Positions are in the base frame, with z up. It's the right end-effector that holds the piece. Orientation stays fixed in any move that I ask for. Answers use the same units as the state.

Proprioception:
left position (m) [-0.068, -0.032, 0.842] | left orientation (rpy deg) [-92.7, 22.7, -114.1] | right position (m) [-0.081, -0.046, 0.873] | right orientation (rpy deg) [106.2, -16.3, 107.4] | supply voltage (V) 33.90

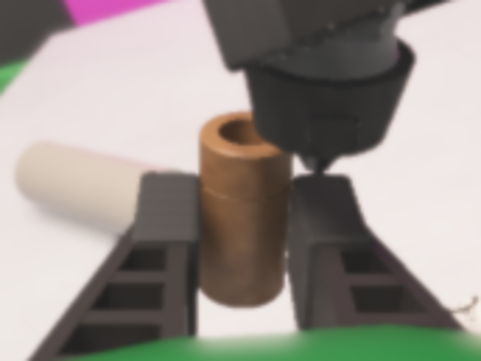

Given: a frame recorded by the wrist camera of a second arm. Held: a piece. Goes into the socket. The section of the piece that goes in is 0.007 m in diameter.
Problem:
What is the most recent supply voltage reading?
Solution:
33.90 V
